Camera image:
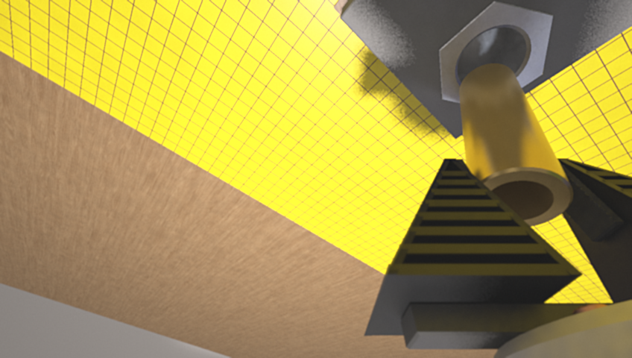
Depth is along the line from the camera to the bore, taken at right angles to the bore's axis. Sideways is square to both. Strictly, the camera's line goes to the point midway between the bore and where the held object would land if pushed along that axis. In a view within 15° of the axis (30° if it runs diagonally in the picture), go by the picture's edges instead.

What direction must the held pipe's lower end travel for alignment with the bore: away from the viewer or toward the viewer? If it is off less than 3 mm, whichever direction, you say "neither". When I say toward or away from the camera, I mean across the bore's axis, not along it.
toward
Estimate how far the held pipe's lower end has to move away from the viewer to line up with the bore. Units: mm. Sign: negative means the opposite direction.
-8.3
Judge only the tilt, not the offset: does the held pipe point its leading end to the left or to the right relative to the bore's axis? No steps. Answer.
right
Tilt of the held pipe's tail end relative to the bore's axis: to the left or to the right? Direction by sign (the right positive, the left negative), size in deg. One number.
-7.4
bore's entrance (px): (491, 62)
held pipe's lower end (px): (486, 88)
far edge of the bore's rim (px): (508, 81)
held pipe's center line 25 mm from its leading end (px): (492, 111)
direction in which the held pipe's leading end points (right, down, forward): [0.33, -0.65, 0.69]
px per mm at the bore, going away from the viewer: 1.8
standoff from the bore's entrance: 2.7 mm
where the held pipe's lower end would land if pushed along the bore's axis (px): (484, 86)
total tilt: 12.0°
